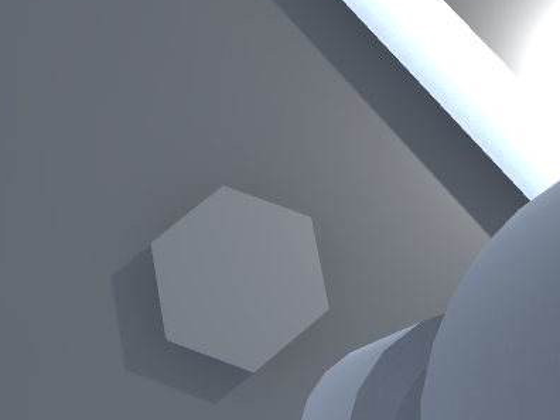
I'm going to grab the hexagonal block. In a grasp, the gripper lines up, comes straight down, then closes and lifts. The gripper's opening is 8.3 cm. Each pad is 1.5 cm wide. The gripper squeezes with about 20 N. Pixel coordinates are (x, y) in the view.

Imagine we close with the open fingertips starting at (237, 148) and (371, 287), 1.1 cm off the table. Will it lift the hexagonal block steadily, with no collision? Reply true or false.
false
